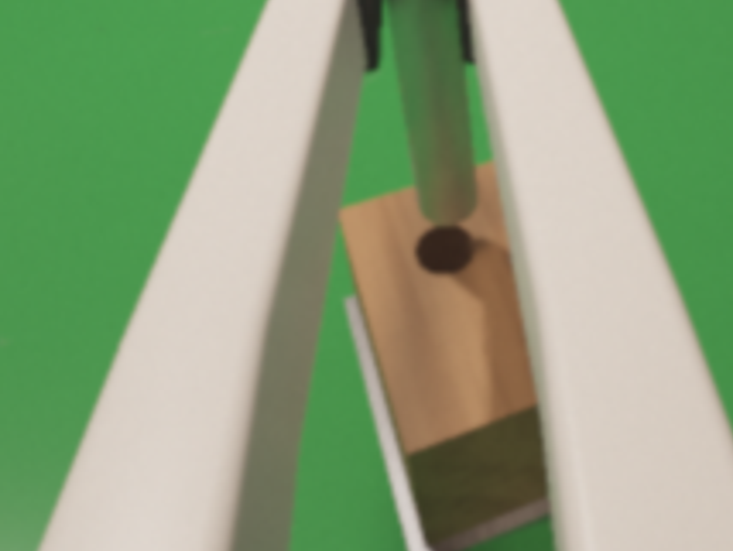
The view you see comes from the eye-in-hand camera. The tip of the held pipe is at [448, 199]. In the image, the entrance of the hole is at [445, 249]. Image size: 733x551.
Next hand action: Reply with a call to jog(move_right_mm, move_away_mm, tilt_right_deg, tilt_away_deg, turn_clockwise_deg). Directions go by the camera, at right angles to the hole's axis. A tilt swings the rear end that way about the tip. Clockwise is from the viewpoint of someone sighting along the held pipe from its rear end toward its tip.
jog(-1.7, 0.1, 1, 3, 0)
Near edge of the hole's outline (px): [448, 275]
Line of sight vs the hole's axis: 37.8 degrees
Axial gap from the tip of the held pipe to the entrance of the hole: 14 mm
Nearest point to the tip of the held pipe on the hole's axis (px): [439, 200]
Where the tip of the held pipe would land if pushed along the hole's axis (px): [453, 248]
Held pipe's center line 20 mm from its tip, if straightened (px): [439, 124]
